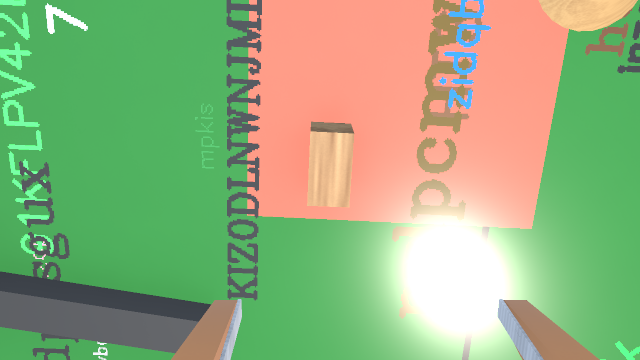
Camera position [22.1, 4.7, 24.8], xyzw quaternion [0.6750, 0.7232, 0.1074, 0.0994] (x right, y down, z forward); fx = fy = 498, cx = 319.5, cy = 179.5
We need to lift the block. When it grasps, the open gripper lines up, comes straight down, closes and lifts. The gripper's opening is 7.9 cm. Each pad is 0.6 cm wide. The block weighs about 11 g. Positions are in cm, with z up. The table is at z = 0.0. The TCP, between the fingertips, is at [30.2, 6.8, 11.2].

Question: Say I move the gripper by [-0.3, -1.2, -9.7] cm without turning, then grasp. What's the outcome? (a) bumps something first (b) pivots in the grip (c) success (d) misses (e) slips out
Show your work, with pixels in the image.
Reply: Open fingertips: [246, 195] and [407, 195]
Their height above the table: 1.6 cm
Way in: clear.
The fingers overlap it by 0.9 cm from their tips.
Width at the pads: 1.9 cm
Once gripped, the pads press on it head-on.
Weight: about 11 g
Center of mass: [329, 163], 1.6 cm horizontally from the middle of where it's gripped
The pads can hold that.
Answer: c
